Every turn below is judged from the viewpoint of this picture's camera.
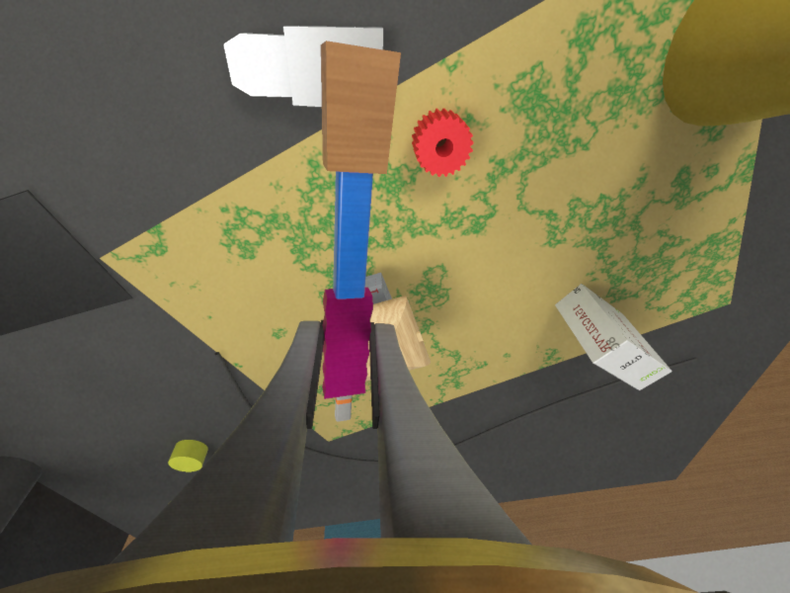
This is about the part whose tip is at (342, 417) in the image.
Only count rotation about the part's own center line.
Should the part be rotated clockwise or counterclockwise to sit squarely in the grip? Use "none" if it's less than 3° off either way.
clockwise
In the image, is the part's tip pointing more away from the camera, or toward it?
away
